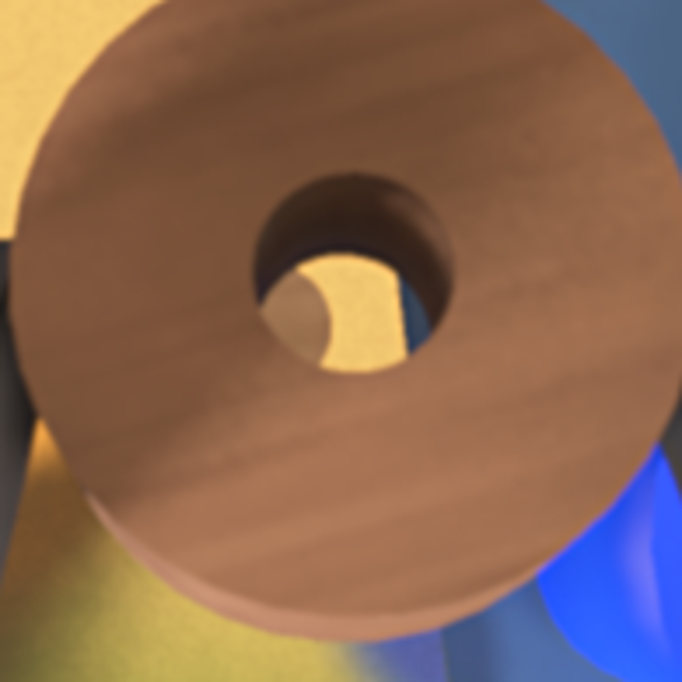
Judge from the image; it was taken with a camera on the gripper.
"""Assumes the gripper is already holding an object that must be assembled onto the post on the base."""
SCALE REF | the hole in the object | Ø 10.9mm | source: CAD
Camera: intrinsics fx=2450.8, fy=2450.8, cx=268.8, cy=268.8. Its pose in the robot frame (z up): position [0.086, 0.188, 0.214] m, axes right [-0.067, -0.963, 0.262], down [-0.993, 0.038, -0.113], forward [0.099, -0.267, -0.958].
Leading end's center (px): (342,342)
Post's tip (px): (273,325)
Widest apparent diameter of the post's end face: 124 px
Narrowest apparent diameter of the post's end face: 118 px
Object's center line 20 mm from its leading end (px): (353,275)
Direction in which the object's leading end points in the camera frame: [0.00, 0.21, 0.98]
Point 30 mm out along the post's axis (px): (421,274)
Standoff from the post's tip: 8.1 mm
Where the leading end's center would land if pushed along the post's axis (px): (306,353)
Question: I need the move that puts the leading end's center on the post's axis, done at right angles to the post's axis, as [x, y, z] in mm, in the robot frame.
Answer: [1.9, 2.1, 0.0]
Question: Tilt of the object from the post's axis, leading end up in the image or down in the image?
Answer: Down
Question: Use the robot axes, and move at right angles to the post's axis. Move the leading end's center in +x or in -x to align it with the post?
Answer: +x
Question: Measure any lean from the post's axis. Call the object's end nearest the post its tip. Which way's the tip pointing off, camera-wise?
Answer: Away from the camera.
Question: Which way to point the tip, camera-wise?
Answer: Toward the camera.
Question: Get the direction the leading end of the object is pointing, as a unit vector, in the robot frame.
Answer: [-0.11, -0.25, -0.96]
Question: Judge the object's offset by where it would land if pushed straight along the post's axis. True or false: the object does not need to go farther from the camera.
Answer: True
